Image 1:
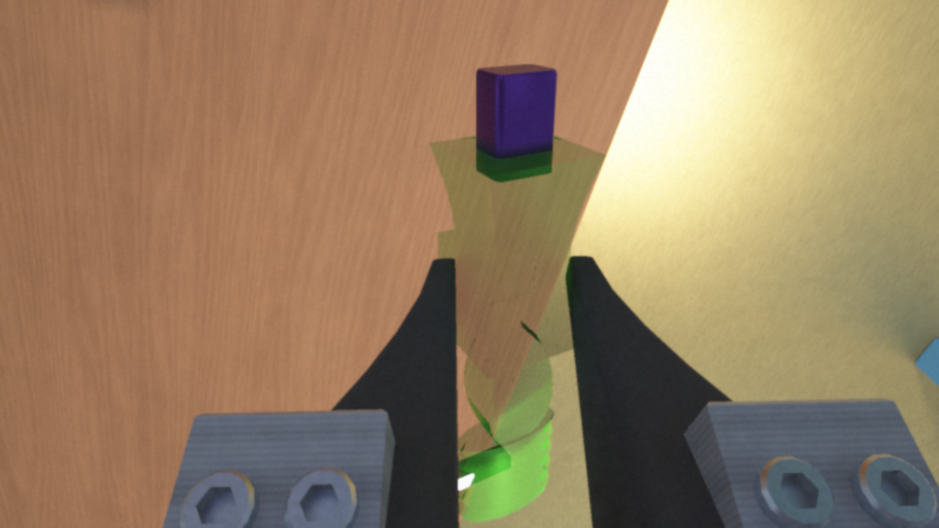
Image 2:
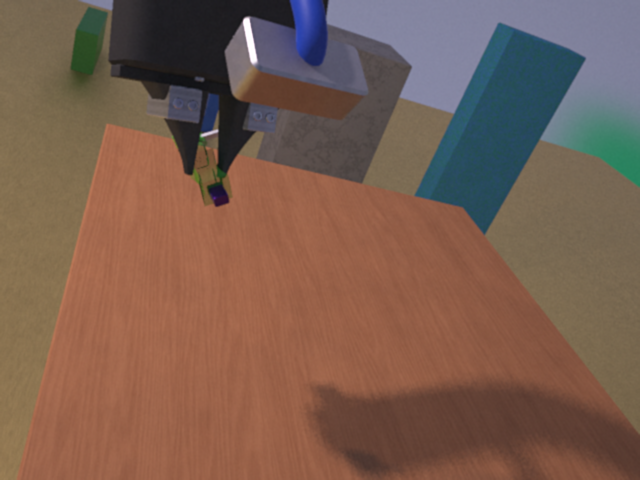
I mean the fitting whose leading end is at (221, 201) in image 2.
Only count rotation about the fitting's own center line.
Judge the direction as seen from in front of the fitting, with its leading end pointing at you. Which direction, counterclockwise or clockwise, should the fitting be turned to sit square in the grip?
clockwise
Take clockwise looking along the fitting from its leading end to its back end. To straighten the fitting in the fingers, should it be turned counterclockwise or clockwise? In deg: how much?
27 degrees clockwise
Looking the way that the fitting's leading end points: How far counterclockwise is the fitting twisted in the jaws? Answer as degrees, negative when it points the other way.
-27
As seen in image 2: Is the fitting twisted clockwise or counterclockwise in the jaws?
counterclockwise
